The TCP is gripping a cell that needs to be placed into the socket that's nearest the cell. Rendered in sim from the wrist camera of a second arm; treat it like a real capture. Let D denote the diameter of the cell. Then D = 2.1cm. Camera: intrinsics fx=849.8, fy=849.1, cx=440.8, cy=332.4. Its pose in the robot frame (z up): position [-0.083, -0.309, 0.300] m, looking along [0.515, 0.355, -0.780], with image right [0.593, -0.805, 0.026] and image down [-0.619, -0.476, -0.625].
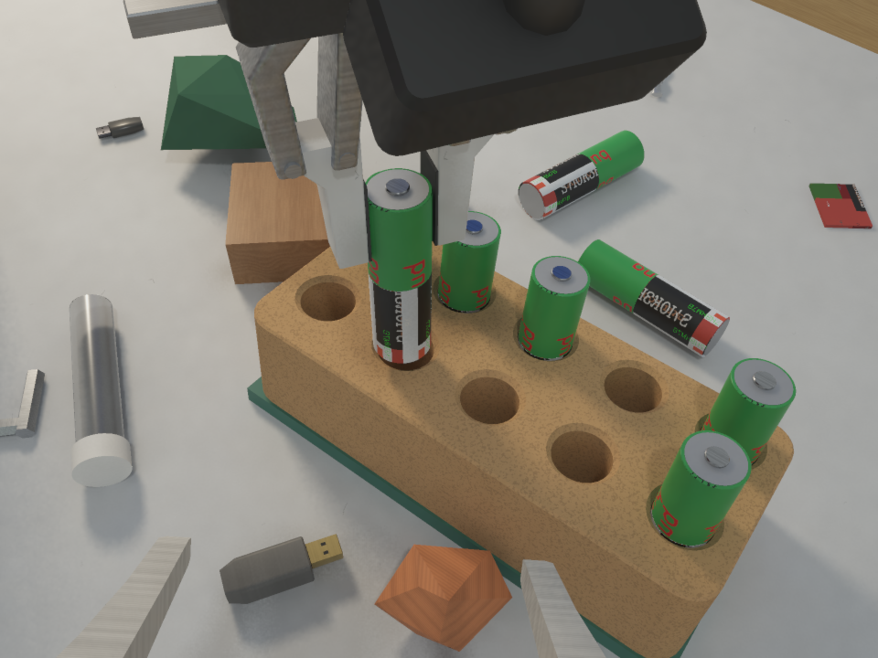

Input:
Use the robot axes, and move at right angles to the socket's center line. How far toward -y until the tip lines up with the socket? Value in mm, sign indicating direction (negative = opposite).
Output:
-1.9

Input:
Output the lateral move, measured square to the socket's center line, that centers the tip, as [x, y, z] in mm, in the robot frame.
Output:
[5.1, 1.9, -0.5]

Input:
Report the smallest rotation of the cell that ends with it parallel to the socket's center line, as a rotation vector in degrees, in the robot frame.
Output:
[2, 3, 0]

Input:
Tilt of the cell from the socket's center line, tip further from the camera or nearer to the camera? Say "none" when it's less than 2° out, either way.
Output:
none

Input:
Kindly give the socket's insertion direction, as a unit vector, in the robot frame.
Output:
[-0.09, 0.00, -1.00]

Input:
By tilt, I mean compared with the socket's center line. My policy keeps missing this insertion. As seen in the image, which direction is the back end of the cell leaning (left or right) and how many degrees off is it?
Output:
Left, 4 degrees

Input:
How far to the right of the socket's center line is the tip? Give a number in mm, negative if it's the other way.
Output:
-1.4

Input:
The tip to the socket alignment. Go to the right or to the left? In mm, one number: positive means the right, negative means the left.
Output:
1.4

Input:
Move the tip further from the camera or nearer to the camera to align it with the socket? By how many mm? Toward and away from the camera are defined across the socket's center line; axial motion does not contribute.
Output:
Further, 5.3 mm

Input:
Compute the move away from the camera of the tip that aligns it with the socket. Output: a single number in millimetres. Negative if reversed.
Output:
5.3

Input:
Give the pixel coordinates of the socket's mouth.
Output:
(405, 345)

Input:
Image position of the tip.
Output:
(402, 341)

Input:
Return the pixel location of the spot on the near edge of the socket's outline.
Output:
(404, 366)

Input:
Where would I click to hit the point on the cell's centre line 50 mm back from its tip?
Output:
(399, 238)

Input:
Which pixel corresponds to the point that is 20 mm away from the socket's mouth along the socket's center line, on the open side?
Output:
(408, 307)

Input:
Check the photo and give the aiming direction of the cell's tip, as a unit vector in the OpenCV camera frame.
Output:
[-0.01, 0.66, 0.75]

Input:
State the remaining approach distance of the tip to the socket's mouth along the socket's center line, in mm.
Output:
7.6 mm

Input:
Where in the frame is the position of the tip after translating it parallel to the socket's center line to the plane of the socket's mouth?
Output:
(401, 355)
